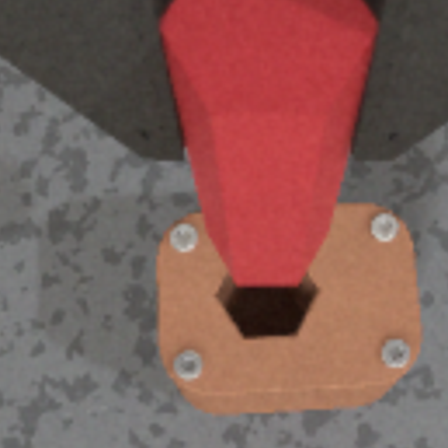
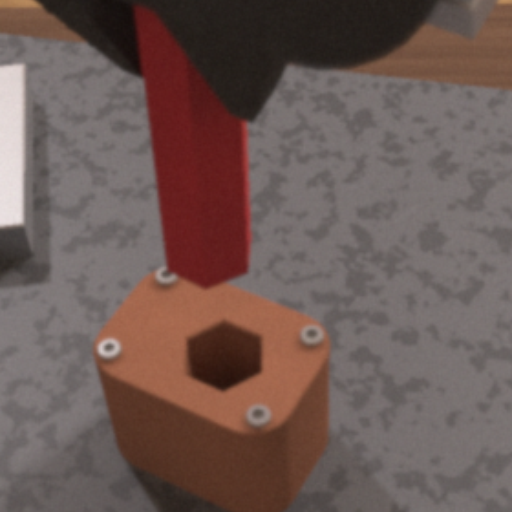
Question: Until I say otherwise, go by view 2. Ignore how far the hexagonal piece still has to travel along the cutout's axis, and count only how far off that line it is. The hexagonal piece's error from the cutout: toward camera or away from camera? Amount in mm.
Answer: Toward camera, 0.8 mm.
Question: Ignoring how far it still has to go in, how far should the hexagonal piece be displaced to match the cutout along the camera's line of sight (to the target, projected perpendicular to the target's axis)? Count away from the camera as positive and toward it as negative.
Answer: +0.8 mm
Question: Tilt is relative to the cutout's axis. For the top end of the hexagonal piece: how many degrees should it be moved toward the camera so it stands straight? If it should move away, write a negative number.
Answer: +2°
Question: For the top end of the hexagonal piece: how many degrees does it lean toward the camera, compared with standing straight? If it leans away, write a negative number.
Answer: -2°
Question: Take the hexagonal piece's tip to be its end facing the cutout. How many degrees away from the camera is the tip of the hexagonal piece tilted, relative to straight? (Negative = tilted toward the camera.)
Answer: -2°
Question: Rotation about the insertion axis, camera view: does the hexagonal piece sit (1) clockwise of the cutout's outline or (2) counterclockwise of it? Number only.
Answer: 1
